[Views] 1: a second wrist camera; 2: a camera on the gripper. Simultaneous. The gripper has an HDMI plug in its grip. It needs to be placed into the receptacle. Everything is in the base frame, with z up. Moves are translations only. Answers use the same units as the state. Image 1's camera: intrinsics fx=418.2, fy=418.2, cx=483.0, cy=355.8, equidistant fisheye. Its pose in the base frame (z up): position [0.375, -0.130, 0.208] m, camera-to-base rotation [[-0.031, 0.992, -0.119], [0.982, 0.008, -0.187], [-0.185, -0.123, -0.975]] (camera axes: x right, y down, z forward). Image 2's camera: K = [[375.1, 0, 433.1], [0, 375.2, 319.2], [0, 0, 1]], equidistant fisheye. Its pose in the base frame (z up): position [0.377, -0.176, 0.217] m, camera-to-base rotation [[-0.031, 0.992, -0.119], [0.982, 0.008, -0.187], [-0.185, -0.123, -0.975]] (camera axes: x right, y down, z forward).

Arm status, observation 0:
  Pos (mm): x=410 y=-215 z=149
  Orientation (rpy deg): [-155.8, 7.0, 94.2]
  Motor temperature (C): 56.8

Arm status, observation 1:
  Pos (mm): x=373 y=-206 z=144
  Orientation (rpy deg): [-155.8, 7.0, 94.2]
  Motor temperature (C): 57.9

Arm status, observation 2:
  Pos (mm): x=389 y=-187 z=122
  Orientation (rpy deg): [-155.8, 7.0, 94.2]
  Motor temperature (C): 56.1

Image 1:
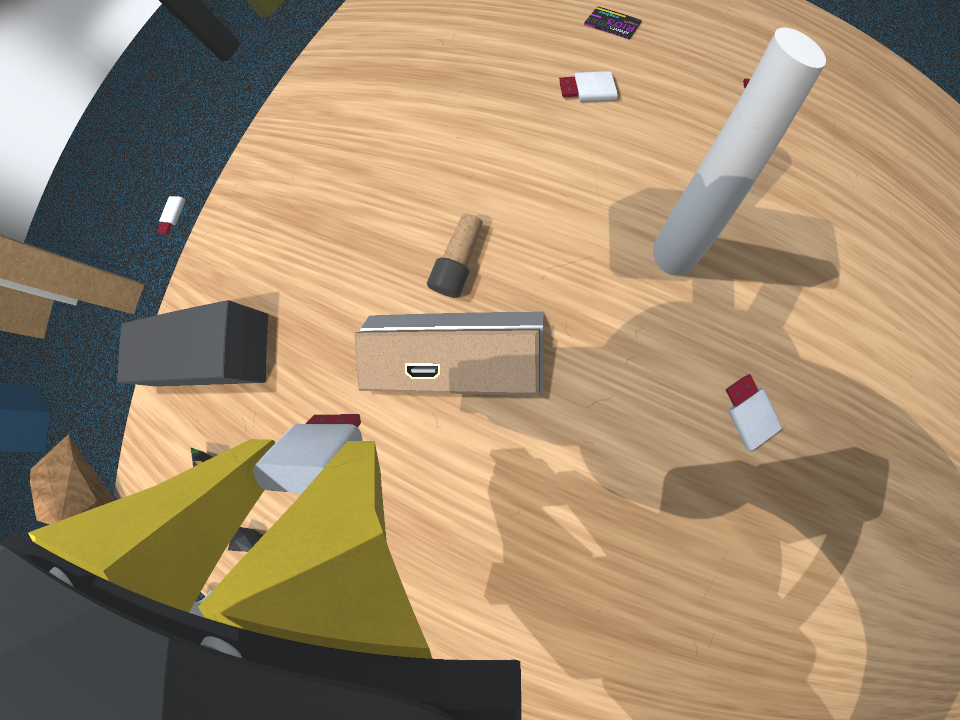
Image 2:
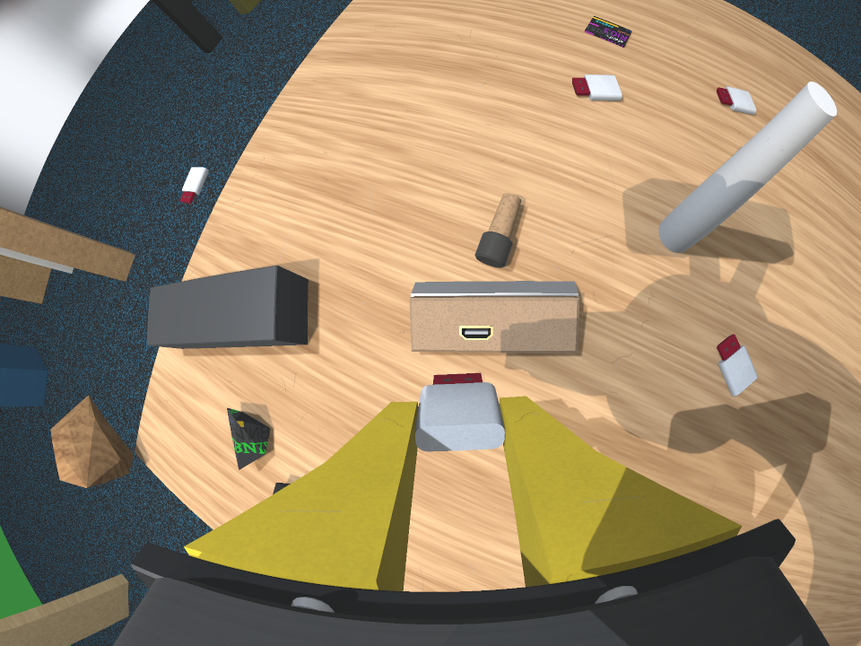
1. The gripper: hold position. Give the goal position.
x=389 y=-187 z=122

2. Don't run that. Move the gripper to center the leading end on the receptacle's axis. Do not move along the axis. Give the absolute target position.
x=389 y=-187 z=122
